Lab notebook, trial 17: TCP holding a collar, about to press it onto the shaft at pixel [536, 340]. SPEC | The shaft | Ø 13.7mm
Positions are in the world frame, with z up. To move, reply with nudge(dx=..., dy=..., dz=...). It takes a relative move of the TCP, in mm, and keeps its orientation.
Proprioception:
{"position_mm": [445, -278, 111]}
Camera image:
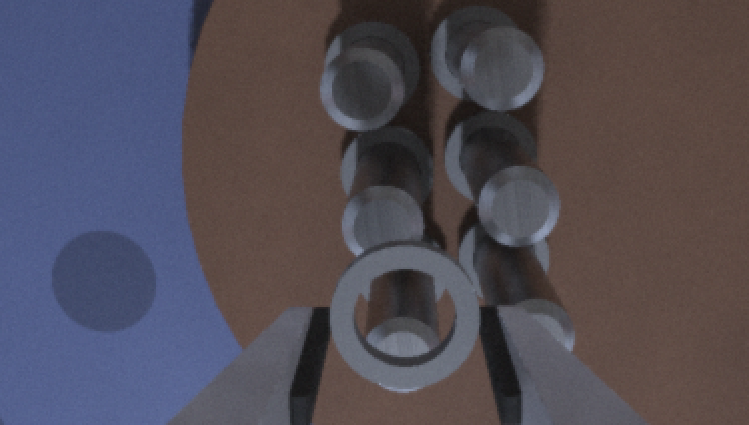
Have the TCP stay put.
nudge(dx=0, dy=0, dz=0)
